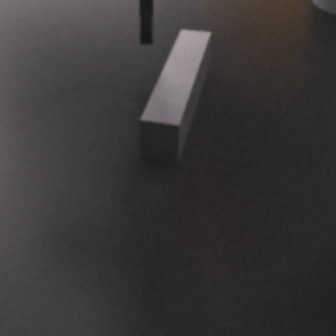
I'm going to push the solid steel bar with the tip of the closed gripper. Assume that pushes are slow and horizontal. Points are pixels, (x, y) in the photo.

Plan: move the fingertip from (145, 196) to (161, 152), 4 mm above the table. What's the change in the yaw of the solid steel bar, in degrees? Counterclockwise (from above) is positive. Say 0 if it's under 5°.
0
